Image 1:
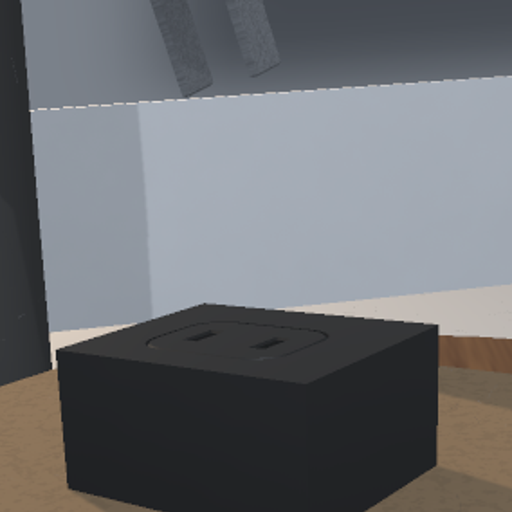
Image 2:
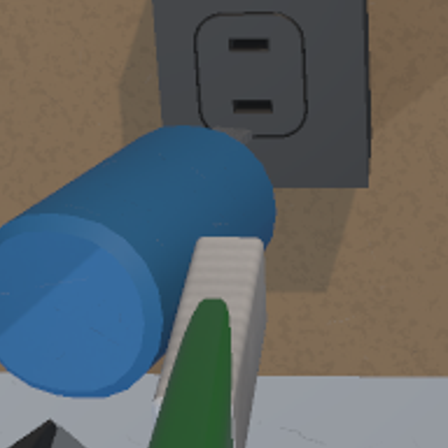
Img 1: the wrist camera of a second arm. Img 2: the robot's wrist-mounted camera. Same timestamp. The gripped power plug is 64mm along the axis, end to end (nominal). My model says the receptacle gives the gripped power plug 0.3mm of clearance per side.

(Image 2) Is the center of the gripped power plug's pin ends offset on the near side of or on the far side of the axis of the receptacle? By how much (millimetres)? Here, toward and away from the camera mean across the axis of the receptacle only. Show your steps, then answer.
Image 2: tip at (235, 169), receptacle at (250, 76)
Image 1: tip at (231, 81), receptacle at (236, 339)
Let g be the gap along the axis, d the offset away from image 2's camera, and s the offset to the right in image 2
s ≈ 1.3 mm
In image 2 it looks 15.6 mm out along the axis: 0.41 g + 0.91 d = 15.6
In image 1 it looks 37.8 mm out along the axis: 0.97 g - 0.18 d + 0.14 s = 37.8
Solving: g = 38.7 mm, d = -0.3 mm
Answer: 0.3 mm to the near side
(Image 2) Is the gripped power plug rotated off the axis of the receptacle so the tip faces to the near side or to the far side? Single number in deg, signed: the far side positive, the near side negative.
+6
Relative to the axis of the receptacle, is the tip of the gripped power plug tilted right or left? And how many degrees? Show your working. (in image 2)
Tip at (235, 169)
50 mm back along its center line: (107, 272)
If it were straight, that would be at (193, 339)
The difference has a component of 99.7 px left
At about 7.44 px/mm, that's 99.7 / 7.44 = 13.4 mm
Its tail end leans asin(13.4 / 50) = 16° that way, so its tip points right
Answer: 16 degrees right
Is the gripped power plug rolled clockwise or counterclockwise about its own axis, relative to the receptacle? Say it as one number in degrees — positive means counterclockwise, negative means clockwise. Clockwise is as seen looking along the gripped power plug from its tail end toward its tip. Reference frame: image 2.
-1
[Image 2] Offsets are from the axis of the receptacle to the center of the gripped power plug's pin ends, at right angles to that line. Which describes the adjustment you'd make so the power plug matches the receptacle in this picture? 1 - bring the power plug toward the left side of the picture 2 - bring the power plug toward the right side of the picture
1
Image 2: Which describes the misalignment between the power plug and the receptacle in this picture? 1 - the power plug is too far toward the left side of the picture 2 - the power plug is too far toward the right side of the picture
2
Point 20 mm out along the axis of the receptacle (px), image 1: (231, 210)
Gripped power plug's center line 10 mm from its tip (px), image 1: (209, 13)
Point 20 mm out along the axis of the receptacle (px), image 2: (239, 121)
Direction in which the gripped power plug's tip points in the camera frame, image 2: [0.32, -0.15, 0.93]
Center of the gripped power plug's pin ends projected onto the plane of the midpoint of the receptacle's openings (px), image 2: (257, 76)
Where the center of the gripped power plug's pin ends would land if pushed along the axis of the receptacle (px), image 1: (241, 337)
